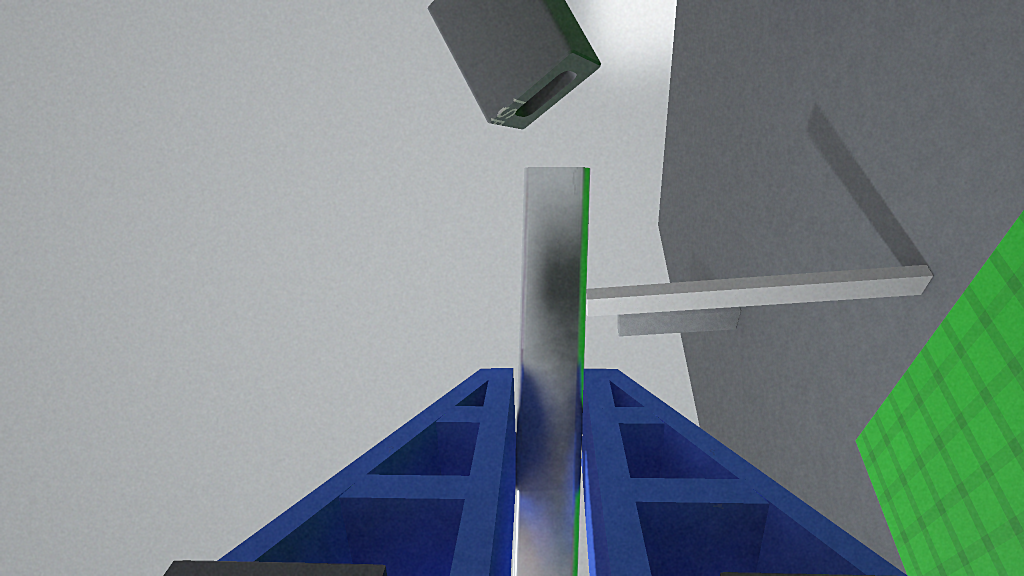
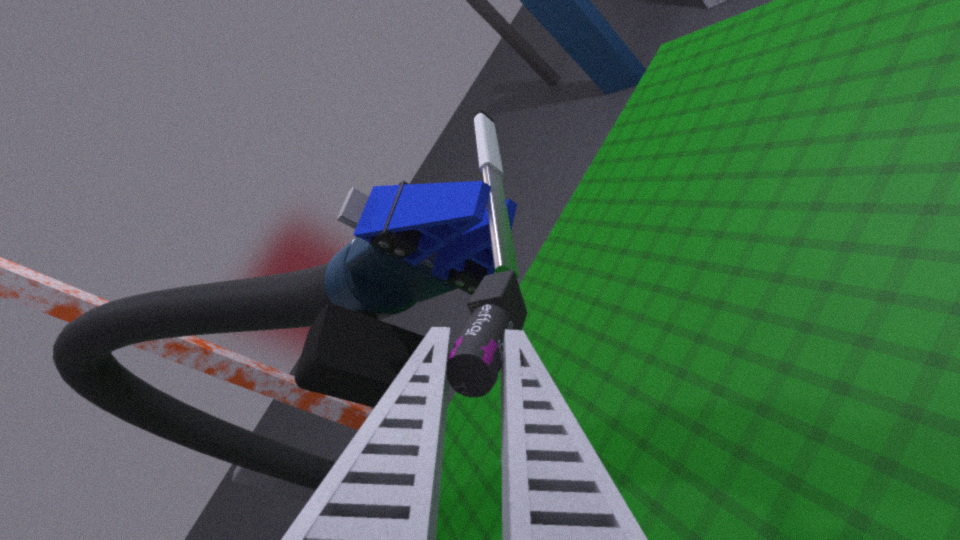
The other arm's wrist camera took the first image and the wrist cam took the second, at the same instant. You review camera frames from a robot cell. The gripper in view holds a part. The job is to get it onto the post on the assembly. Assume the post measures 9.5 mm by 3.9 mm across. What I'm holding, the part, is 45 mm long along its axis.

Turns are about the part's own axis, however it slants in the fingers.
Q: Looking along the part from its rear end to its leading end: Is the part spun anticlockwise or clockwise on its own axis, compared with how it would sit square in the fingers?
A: anticlockwise

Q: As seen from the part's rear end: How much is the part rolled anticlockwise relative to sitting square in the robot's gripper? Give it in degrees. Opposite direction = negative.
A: 21

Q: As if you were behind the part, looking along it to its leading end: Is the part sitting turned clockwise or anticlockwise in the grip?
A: anticlockwise

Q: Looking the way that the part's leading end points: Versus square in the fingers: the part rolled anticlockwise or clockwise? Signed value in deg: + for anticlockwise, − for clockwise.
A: 21
